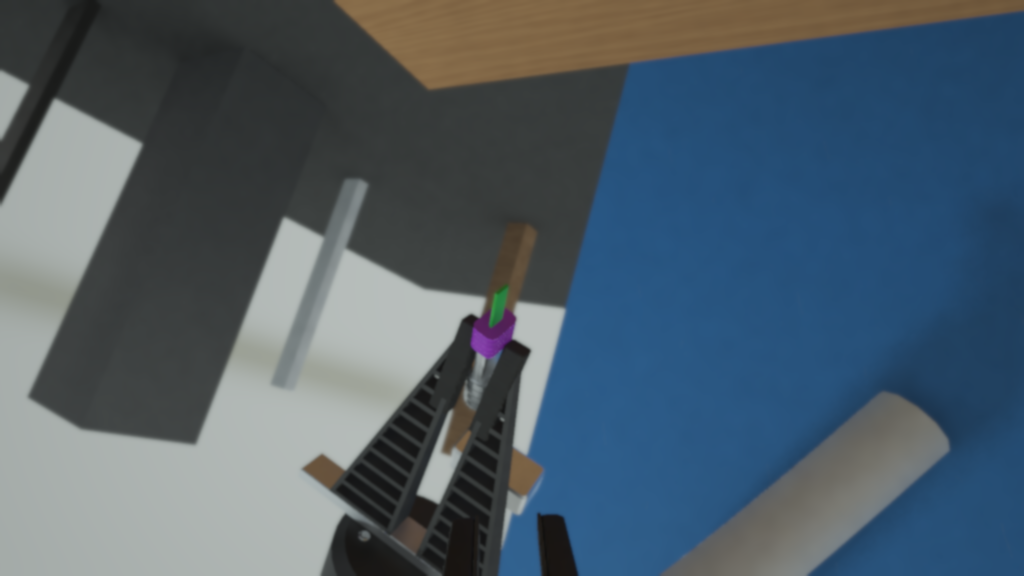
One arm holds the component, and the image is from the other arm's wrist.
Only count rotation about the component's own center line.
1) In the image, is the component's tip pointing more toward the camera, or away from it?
toward
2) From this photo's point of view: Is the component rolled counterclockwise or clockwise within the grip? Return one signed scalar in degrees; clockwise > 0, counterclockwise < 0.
7
